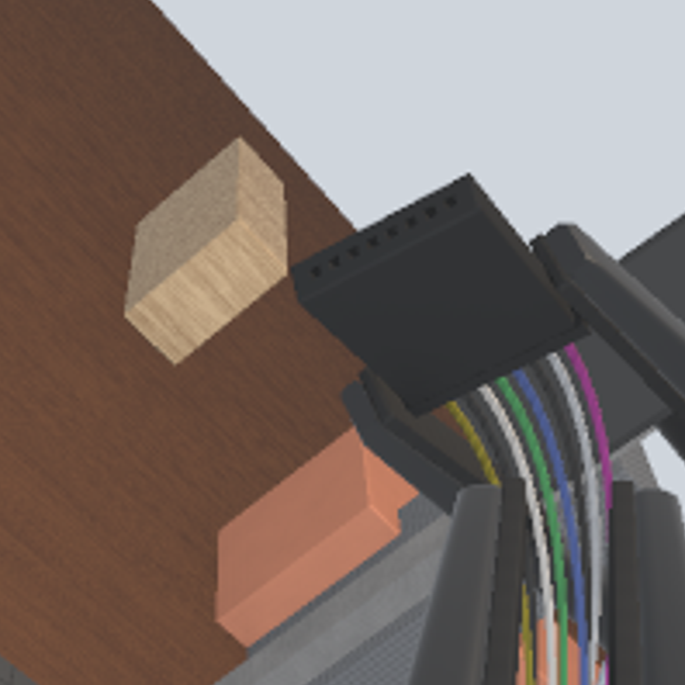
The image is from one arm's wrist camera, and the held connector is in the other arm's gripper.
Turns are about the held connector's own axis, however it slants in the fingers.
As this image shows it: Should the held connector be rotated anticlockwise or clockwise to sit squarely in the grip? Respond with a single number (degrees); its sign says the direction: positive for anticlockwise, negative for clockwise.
11
